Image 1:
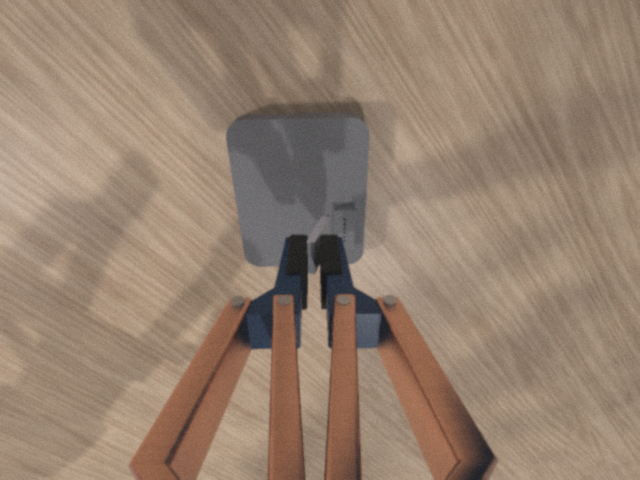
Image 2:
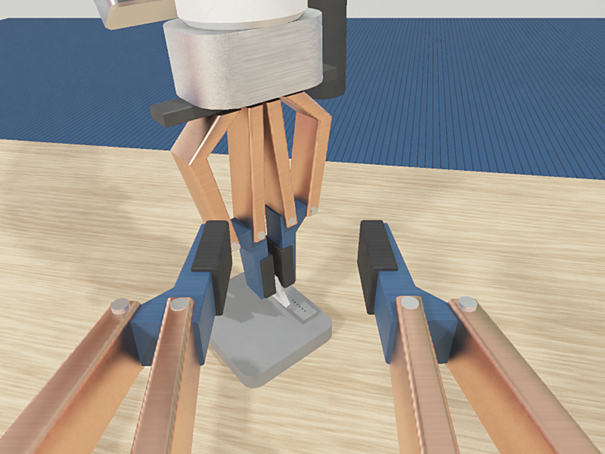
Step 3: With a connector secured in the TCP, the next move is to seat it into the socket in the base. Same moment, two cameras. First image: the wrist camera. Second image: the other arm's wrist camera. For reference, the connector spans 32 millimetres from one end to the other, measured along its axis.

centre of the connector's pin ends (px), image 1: (328, 226)
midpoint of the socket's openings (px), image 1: (344, 230)
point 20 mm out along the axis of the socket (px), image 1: (347, 252)
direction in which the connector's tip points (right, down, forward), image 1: [0.25, -0.46, 0.85]
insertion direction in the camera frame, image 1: [-0.02, -0.53, 0.85]
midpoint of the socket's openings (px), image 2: (298, 305)
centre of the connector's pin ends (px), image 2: (283, 305)
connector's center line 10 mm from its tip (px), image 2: (278, 295)
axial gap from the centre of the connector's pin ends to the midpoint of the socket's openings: 2.4 mm
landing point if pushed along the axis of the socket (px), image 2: (283, 308)
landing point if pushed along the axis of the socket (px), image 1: (327, 223)

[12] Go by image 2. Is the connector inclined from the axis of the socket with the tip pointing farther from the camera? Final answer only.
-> yes

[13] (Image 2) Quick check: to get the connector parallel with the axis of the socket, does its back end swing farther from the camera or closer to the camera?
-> farther

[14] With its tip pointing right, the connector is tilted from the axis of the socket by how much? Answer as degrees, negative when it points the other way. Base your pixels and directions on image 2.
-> 14

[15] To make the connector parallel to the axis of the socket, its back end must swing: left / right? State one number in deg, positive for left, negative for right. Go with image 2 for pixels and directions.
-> -14

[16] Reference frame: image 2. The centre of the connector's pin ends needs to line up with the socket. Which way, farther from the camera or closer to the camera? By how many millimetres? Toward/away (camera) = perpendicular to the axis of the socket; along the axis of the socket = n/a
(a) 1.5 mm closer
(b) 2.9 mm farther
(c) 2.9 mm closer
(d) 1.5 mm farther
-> d

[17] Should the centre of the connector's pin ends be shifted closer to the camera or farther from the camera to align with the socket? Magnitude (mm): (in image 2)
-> farther, 1.5 mm
